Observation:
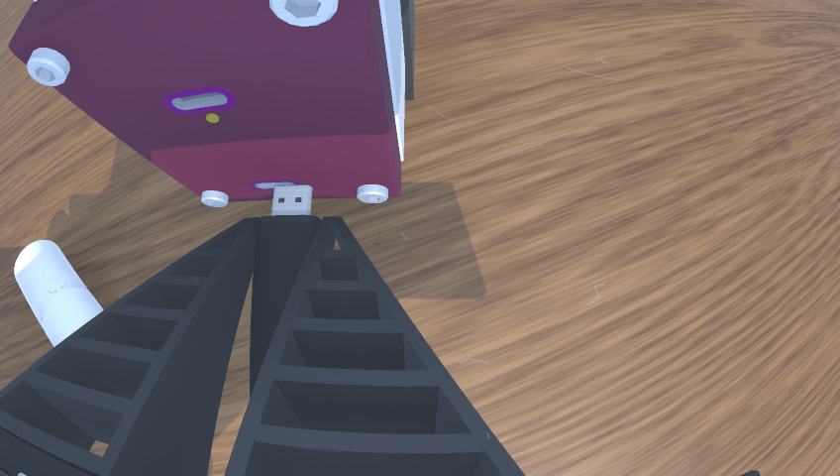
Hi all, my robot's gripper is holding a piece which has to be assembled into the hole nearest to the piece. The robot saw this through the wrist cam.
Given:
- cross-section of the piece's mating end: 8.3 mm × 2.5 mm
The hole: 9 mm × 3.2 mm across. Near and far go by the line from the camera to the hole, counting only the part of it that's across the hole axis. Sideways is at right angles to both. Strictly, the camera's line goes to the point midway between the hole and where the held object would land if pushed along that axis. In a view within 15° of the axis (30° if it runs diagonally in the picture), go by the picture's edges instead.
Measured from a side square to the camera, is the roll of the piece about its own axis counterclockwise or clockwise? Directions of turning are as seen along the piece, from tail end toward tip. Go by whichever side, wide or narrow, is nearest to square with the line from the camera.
Counterclockwise

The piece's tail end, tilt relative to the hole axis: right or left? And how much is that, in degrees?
0 degrees

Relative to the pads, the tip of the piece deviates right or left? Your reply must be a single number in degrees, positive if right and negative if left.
0

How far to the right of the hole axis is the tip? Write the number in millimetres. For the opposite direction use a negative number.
3.8

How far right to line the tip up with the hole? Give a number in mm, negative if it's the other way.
-3.8
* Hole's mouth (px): [275, 185]
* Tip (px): [293, 187]
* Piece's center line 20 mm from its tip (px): [286, 284]
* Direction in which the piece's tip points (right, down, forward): [-0.01, -0.97, 0.25]

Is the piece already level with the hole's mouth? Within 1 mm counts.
Yes
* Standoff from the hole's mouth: 0.2 mm
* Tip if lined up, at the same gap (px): [275, 186]
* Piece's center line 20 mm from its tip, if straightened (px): [285, 284]
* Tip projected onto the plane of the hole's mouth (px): [293, 186]
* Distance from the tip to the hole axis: 3.9 mm
